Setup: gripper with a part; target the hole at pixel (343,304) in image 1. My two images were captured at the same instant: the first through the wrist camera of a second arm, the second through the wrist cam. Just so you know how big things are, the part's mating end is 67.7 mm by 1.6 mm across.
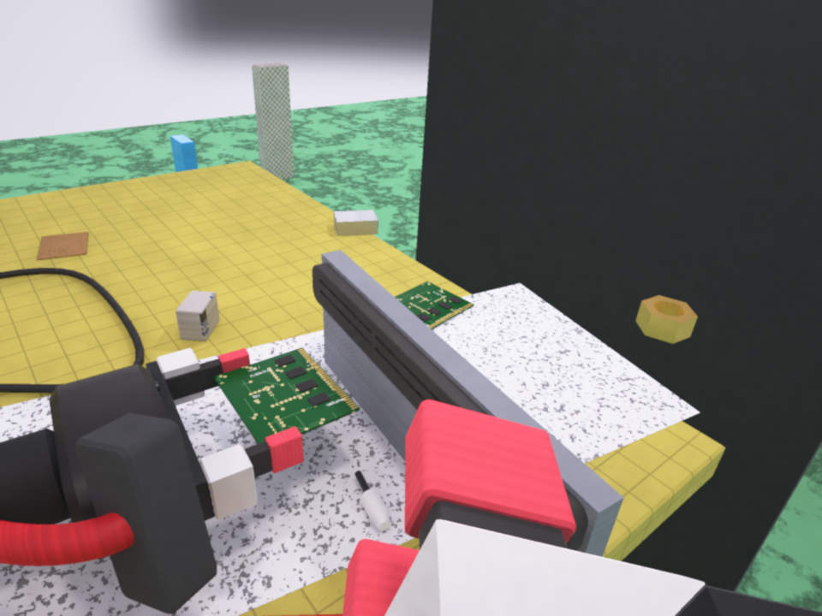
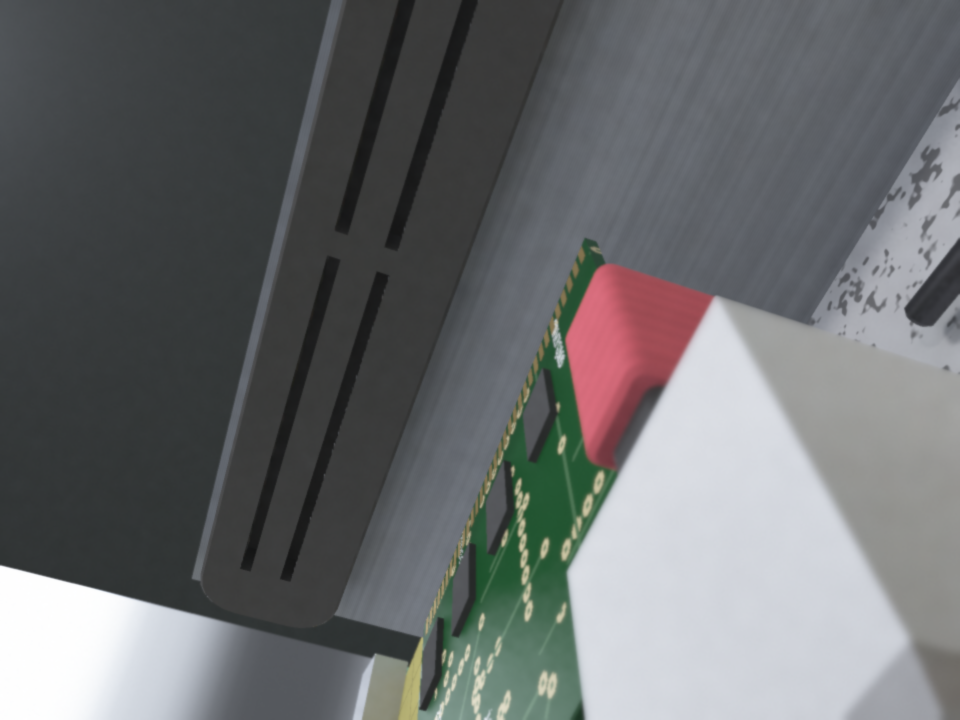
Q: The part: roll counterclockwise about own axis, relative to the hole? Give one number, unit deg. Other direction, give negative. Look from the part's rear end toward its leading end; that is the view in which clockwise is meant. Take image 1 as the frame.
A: 0
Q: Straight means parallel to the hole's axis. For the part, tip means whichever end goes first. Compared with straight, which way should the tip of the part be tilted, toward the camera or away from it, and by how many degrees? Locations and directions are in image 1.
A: Toward the camera, 3°
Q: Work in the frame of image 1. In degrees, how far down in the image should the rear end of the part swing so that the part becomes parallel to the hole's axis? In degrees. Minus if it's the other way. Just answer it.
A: -2
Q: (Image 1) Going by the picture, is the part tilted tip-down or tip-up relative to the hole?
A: tip-up
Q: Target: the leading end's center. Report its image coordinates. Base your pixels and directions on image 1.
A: (329, 376)
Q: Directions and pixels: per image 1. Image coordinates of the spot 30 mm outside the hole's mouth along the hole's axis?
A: (296, 317)
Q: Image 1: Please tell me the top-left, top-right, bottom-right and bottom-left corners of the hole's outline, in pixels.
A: (320, 279), (371, 330), (370, 333), (320, 282)
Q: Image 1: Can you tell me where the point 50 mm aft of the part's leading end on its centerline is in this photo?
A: (246, 407)
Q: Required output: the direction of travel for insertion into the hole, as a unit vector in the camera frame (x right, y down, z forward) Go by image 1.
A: [0.84, -0.24, 0.48]
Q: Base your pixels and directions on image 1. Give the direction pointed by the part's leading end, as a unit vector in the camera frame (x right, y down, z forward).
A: [0.81, -0.27, 0.53]
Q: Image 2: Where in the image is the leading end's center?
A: (499, 455)
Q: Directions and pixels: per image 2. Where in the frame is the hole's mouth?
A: (284, 431)
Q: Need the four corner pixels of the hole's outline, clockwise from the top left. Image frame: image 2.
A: (325, 260), (339, 264), (251, 568), (240, 565)
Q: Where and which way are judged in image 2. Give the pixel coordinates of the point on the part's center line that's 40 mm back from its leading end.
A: (511, 678)
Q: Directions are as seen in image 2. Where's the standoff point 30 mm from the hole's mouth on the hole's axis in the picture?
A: (237, 555)
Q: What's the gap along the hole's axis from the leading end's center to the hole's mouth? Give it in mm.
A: 21.0 mm
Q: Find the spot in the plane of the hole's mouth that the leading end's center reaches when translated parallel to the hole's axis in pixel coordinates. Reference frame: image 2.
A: (499, 378)
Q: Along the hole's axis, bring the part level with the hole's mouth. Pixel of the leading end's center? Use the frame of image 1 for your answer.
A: (361, 366)
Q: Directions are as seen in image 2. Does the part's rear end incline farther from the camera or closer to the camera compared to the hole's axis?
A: Closer
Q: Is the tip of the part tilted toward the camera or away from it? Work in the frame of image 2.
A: away
